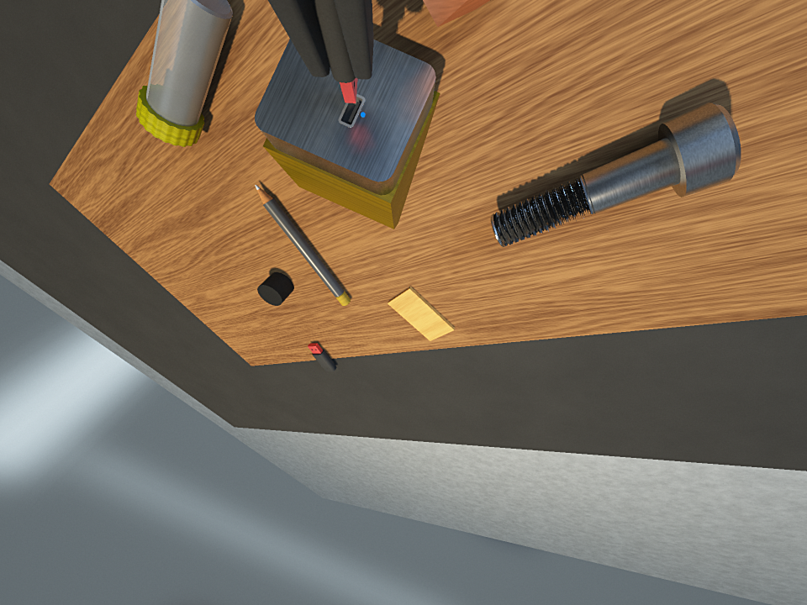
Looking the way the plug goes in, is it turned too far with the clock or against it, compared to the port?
Against it
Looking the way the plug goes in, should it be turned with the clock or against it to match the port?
With it
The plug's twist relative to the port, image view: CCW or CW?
CCW
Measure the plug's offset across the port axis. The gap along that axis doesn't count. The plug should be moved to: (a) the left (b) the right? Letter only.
a
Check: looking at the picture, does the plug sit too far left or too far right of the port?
Too far right
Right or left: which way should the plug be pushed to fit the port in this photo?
It should be pushed to the left.
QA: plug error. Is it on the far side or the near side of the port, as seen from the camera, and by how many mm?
Far side, 2.3 mm
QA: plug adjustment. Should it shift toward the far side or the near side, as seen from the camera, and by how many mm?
Near side, 2.3 mm
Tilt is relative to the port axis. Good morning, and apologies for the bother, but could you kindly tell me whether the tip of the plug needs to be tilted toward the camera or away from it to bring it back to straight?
Away
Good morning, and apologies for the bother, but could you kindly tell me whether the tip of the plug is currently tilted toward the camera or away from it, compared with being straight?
Toward
